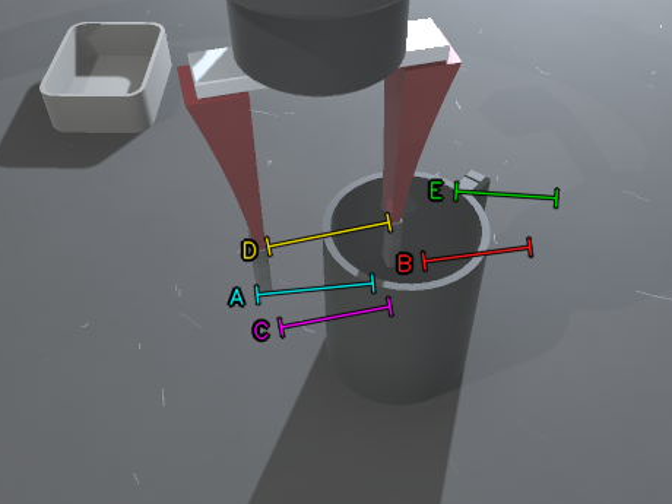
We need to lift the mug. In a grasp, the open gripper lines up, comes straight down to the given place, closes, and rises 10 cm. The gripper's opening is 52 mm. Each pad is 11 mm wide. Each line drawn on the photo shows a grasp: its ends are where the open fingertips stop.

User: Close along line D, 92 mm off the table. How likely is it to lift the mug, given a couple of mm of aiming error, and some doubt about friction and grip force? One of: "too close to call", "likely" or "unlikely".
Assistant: unlikely
